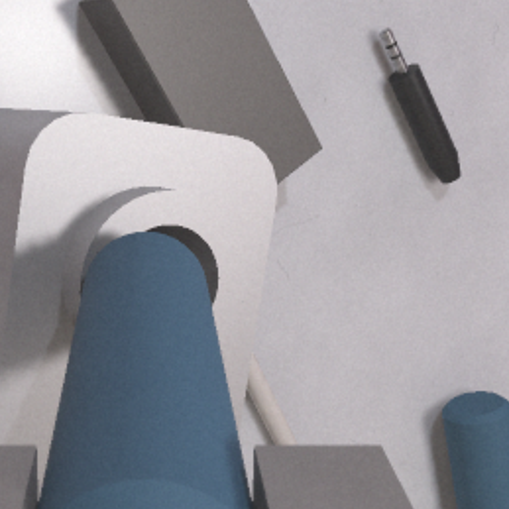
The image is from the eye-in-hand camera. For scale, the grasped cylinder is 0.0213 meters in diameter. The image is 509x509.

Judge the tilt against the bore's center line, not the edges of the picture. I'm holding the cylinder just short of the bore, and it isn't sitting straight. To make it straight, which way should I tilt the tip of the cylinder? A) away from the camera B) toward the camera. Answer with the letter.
B
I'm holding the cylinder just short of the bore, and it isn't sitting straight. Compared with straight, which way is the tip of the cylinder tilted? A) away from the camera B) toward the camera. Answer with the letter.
A
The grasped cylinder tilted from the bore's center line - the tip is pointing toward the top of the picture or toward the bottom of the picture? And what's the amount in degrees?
up, 15°
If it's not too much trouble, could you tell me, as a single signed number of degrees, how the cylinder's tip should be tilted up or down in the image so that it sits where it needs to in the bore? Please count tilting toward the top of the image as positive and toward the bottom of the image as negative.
-15°
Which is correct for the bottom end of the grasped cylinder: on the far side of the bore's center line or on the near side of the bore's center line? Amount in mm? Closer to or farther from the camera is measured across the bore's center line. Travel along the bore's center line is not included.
near side, 7 mm
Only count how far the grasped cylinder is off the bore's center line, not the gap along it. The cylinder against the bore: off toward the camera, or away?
toward the camera
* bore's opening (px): (166, 283)
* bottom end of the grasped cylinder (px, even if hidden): (145, 288)
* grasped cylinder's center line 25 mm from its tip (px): (145, 334)
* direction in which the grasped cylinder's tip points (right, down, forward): [0.00, -0.29, 0.96]
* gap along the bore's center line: 6 mm
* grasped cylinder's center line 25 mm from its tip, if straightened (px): (215, 316)
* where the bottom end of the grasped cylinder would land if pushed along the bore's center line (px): (132, 283)
